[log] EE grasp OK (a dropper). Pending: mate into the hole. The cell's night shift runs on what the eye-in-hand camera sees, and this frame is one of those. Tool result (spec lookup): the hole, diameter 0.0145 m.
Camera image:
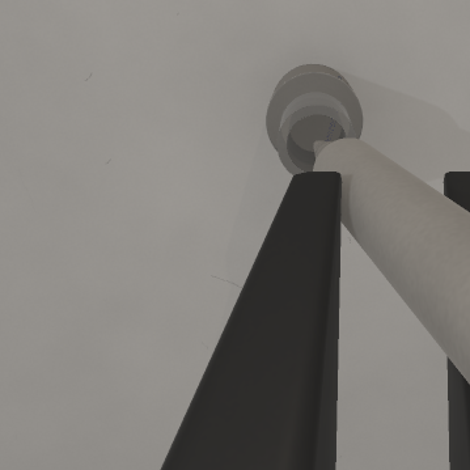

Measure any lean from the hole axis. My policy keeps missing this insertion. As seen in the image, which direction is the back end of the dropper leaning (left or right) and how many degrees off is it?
Right, 11 degrees

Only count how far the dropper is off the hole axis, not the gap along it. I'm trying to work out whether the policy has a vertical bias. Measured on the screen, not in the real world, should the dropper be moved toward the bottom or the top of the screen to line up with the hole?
Bottom

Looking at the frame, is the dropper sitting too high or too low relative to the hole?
Too high
